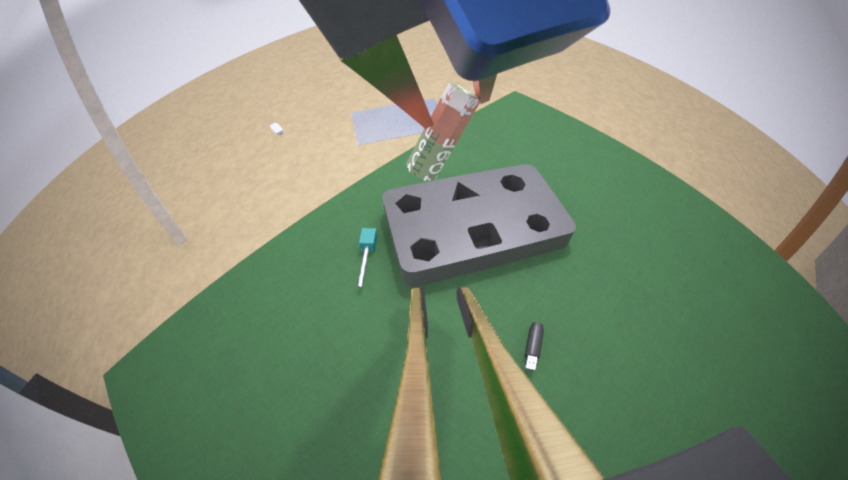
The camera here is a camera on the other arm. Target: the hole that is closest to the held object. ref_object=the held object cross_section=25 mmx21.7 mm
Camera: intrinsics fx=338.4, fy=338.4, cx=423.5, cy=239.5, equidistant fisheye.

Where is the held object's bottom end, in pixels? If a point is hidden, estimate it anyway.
(420, 171)

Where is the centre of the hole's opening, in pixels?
(424, 249)

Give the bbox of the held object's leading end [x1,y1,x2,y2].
[406, 162, 434, 180]

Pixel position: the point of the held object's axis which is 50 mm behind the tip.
(452, 114)

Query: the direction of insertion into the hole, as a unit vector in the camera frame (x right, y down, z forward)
[0.03, 0.62, 0.78]

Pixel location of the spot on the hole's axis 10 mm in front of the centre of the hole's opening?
(424, 242)

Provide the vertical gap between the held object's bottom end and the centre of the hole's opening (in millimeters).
96 mm

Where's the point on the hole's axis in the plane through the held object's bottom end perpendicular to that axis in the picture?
(421, 172)

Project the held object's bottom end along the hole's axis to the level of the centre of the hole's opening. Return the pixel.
(423, 248)

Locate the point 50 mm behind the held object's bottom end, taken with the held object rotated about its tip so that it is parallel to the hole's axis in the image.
(418, 113)

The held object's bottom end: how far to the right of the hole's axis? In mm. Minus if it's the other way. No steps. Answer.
-1

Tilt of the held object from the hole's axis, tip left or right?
Left

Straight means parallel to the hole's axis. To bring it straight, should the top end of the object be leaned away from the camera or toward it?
Lean it 13.1 degrees toward the camera.

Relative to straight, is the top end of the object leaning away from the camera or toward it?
It leans 13.1 degrees away from the camera.
